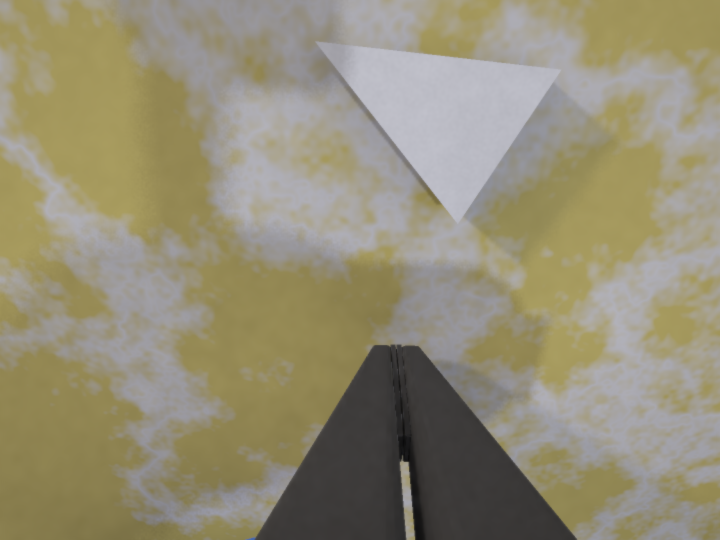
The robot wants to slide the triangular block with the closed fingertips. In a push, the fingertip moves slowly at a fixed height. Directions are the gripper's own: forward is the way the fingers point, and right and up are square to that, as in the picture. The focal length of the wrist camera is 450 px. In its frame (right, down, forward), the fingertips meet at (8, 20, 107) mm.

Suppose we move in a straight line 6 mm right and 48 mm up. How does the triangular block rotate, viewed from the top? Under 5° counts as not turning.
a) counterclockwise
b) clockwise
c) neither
a
